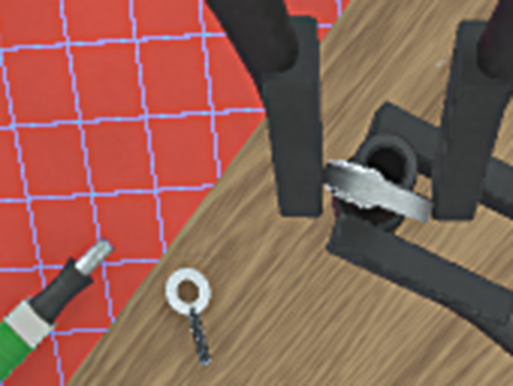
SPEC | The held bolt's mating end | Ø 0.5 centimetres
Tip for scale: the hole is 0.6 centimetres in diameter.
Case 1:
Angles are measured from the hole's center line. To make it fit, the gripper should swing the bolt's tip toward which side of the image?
Right

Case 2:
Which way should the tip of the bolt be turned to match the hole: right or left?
Right

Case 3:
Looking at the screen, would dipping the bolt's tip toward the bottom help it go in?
Yes

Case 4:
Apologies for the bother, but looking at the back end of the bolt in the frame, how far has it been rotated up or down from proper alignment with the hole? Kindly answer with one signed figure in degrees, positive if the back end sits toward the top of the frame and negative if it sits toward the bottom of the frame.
-16.9°

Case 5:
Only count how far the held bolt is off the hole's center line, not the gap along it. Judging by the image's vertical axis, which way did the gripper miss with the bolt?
Down

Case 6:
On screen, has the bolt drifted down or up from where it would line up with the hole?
Down

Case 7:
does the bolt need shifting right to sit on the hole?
yes

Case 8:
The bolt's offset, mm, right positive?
-7.8 mm
